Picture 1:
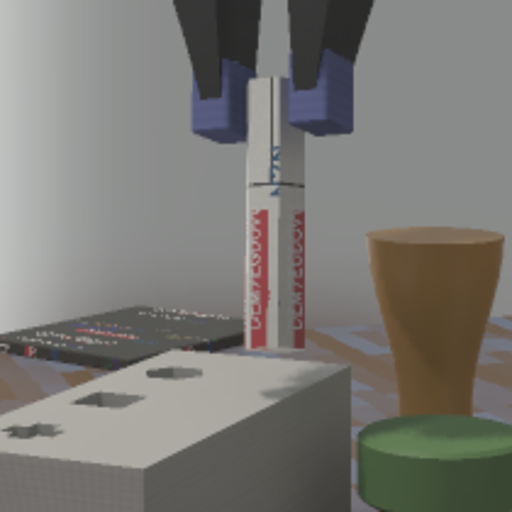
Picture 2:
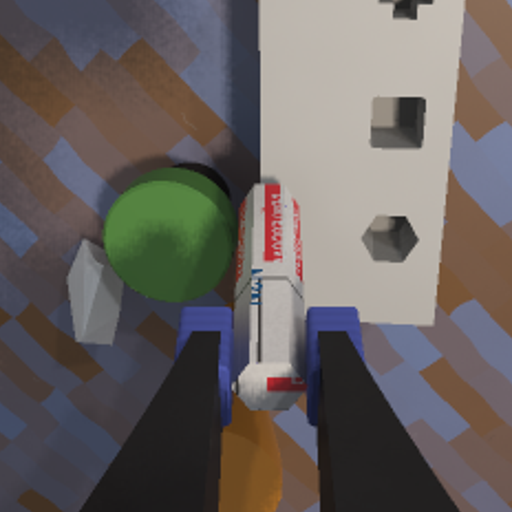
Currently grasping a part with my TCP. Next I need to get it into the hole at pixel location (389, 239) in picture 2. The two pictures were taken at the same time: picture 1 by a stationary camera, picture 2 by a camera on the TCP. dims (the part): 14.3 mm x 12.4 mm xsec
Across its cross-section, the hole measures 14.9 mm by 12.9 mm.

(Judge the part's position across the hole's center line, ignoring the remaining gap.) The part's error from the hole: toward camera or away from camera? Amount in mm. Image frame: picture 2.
Toward camera, 10.4 mm.
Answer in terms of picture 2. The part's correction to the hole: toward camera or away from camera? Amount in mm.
Away from camera, 10.4 mm.
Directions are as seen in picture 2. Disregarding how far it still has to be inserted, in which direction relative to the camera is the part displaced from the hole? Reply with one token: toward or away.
toward
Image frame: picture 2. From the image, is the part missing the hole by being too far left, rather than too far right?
Yes
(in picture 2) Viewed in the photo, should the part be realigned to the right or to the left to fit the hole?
Right
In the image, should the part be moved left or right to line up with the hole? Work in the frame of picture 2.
Right
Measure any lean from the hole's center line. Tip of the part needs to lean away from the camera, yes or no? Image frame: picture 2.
Yes
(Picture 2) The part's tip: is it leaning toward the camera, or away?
toward
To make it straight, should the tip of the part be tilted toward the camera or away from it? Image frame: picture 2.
The tip should be tilted 13.7° away from the camera.
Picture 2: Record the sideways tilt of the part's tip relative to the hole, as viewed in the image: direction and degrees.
Left, 6.2°
